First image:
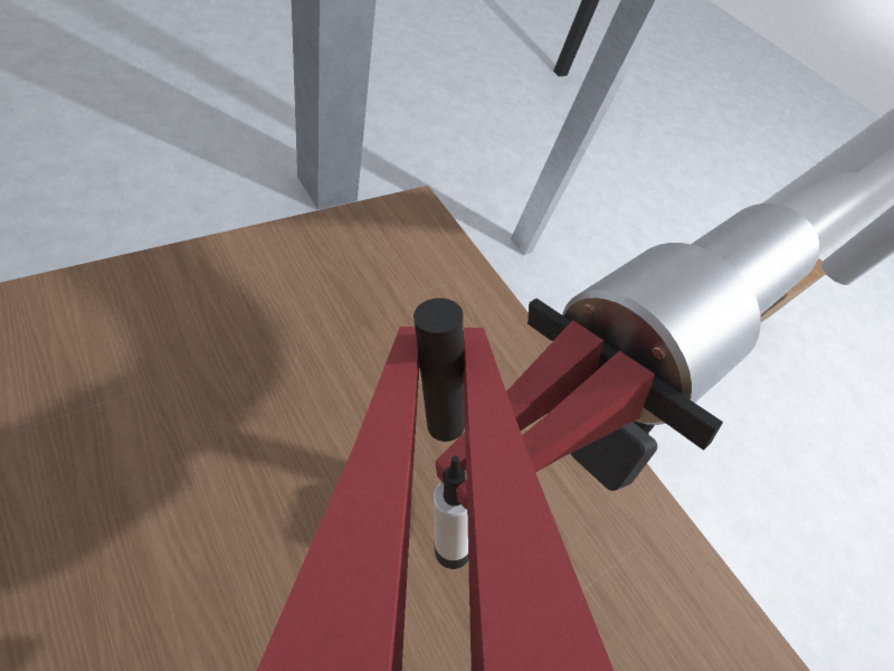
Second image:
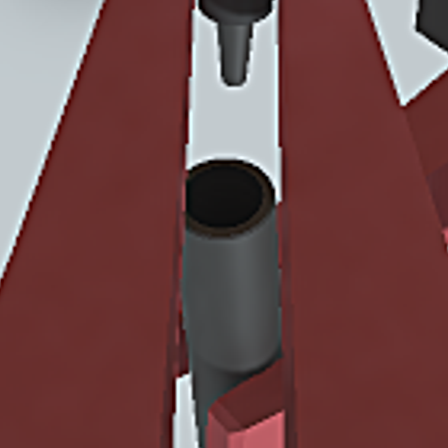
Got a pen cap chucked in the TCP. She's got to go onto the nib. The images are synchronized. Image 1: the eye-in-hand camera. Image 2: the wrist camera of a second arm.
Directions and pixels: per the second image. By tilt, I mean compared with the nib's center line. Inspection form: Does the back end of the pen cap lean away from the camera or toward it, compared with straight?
The back end leans 5.6° away from the camera.
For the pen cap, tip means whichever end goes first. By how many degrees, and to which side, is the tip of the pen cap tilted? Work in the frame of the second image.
3.5° to the left
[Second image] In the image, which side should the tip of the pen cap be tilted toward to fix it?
Right
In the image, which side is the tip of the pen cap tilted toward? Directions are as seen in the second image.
Left
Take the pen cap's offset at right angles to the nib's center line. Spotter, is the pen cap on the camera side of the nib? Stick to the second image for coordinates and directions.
No
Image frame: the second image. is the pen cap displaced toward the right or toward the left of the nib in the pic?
toward the left
